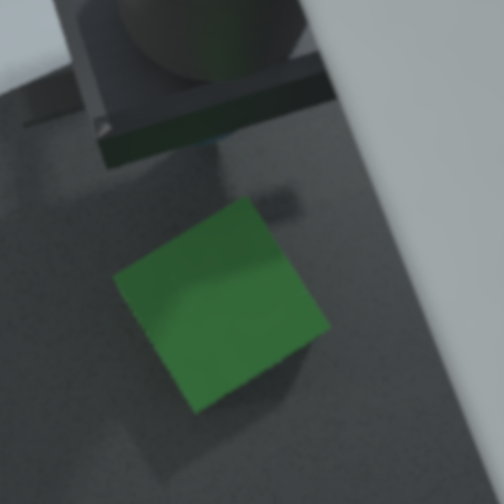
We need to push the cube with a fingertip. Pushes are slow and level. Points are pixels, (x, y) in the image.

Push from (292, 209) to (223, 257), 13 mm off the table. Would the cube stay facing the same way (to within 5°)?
No.

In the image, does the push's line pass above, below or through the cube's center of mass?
Above it

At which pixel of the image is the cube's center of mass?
(219, 310)

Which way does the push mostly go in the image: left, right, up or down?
left
